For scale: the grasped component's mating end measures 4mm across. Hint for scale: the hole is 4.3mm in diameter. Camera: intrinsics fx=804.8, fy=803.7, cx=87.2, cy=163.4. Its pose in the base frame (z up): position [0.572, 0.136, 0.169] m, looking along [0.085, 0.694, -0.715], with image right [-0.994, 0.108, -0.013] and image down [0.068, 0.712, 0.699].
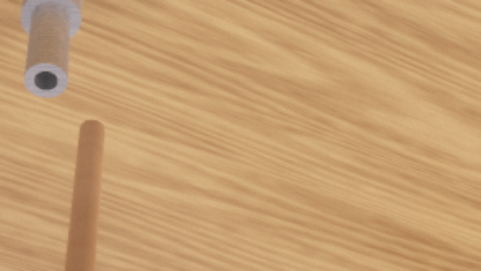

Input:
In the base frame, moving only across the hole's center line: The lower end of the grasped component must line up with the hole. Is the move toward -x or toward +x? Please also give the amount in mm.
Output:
8.9 mm +x

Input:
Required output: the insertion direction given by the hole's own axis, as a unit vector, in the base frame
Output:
[0.00, 0.00, -1.00]

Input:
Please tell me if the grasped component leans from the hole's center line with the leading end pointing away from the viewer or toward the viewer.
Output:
away

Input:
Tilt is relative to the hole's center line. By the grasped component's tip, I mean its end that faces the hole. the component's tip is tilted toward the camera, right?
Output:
no

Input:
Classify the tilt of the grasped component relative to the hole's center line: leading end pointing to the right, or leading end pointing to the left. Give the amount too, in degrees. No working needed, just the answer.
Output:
3 deg right

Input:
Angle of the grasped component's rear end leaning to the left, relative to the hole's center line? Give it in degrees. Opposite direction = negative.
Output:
3

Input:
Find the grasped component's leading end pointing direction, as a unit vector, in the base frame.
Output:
[-0.04, 0.05, -1.00]

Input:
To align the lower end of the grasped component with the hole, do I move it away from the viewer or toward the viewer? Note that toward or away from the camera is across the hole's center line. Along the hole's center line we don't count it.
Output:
away

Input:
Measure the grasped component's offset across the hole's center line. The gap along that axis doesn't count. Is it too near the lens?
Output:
Yes

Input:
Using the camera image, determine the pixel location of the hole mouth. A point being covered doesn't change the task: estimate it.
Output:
(45, 80)

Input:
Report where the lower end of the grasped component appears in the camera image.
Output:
(92, 128)

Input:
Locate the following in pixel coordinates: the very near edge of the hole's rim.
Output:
(46, 71)

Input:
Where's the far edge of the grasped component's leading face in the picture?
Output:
(91, 138)

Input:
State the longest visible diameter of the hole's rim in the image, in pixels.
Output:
24

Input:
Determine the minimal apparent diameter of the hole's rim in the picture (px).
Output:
19

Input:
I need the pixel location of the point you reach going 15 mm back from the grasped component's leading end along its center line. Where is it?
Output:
(86, 194)

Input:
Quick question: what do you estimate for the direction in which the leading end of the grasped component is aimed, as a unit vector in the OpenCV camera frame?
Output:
[0.06, -0.66, 0.74]

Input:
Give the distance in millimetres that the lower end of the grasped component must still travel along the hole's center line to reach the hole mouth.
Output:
18.5 mm

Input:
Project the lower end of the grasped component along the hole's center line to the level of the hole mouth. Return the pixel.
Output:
(93, 57)

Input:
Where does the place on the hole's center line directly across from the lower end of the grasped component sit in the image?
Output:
(40, 152)

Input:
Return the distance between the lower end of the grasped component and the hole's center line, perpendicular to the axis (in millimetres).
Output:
9.9
